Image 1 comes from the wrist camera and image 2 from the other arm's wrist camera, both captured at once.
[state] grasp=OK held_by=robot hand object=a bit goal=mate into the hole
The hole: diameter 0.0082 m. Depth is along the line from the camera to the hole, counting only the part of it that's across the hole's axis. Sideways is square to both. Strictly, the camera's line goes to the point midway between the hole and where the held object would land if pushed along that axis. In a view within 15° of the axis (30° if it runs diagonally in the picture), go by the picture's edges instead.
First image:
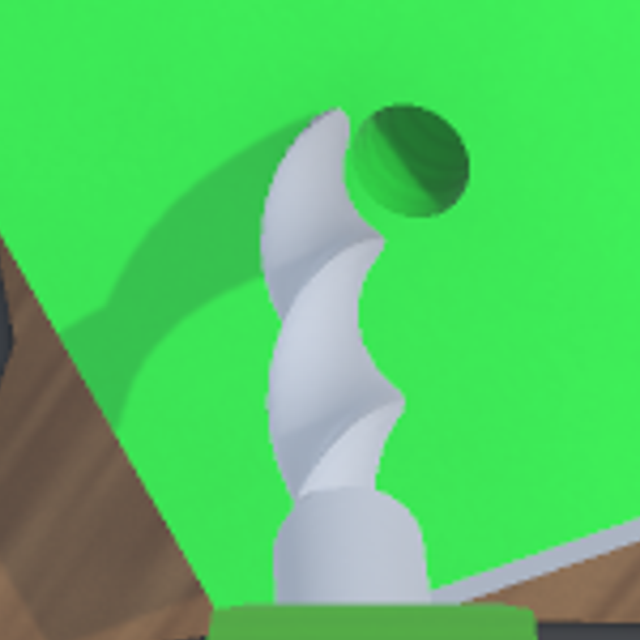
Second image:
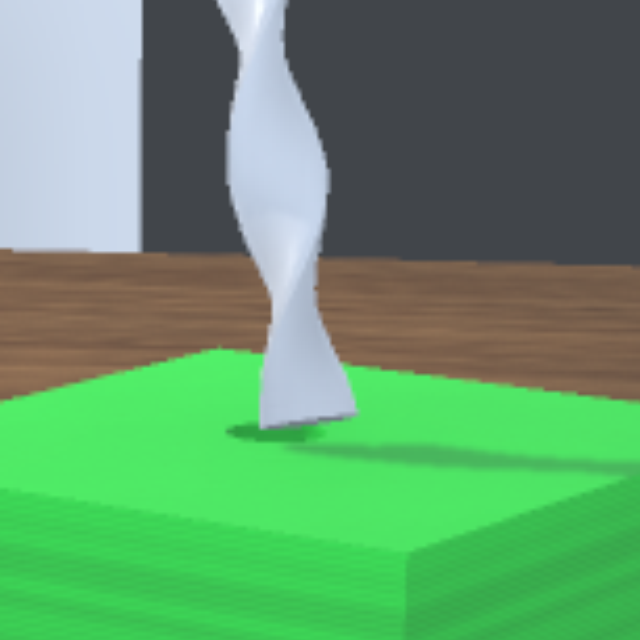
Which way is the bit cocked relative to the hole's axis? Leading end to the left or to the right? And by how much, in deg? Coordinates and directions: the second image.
right, 9°
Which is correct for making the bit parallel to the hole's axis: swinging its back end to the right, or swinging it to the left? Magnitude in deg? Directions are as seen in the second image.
right, 9°
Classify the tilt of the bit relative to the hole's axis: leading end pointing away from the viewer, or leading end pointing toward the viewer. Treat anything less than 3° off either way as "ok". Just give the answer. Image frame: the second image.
toward
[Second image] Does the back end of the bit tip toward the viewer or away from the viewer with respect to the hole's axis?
away
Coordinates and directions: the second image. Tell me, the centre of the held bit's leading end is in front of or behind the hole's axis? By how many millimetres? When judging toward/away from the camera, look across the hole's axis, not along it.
in front, 5.4 mm
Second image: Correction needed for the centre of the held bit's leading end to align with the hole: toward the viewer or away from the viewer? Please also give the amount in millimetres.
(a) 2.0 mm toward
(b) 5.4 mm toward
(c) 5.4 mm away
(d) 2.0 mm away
c
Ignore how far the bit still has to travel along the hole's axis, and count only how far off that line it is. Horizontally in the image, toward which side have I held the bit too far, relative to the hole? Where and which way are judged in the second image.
The right.
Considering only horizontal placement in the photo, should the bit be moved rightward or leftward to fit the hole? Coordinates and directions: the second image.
It should be moved leftward.
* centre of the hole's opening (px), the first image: [410, 161]
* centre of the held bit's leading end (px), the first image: [315, 158]
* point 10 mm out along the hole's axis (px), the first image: [364, 225]
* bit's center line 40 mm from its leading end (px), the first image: [342, 481]
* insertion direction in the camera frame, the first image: [0.29, -0.28, 0.92]
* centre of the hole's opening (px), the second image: [277, 432]
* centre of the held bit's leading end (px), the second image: [309, 422]
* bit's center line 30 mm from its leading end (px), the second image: [260, 36]
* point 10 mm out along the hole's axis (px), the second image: [280, 304]
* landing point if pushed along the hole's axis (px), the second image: [308, 446]
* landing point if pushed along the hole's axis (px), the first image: [324, 146]
